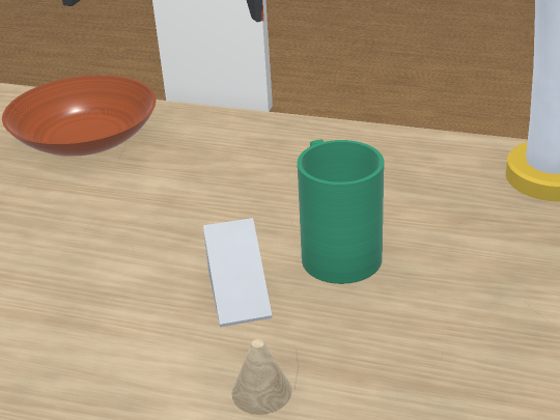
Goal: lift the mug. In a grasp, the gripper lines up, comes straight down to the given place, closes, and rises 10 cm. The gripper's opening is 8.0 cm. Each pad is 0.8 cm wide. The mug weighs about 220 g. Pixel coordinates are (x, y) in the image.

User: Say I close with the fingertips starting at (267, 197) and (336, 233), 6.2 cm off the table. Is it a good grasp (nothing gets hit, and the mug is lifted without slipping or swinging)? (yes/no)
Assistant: no
